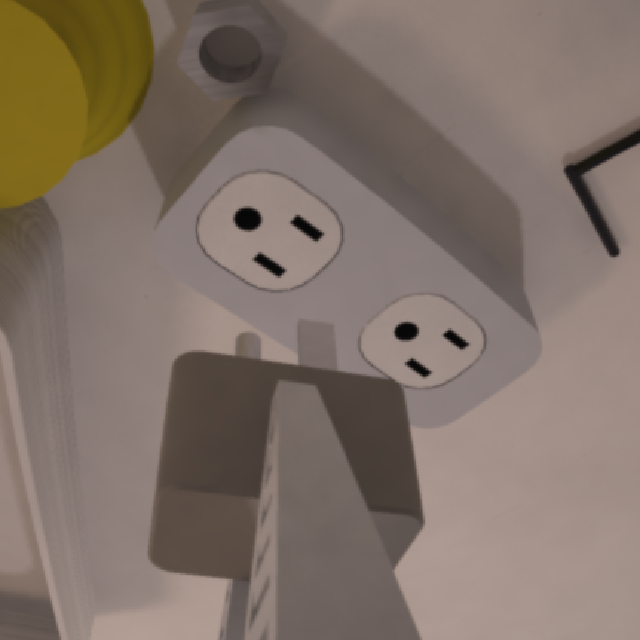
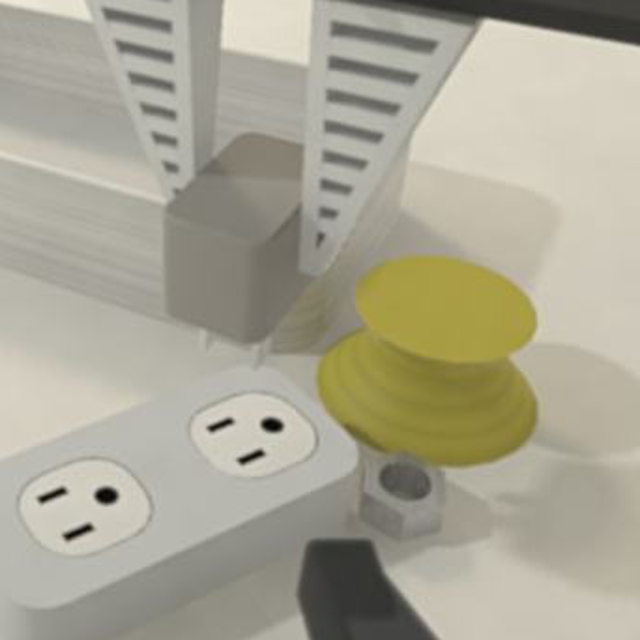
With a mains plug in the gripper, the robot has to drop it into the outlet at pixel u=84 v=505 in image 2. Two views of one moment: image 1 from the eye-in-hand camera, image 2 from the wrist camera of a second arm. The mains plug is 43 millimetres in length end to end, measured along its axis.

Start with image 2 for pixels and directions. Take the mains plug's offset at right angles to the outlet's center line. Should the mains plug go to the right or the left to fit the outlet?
It should go to the left.
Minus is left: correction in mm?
-35.1 mm
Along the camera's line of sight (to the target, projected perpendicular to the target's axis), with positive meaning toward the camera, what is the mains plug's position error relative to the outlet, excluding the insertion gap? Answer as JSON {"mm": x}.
{"mm": -24.6}
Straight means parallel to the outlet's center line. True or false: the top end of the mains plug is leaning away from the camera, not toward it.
False
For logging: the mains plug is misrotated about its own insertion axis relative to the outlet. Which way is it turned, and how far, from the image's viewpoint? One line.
counterclockwise 27 degrees
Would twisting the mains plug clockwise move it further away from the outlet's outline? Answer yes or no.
No
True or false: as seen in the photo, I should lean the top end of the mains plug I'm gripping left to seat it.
False
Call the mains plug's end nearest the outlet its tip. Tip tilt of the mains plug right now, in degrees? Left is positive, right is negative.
-2°
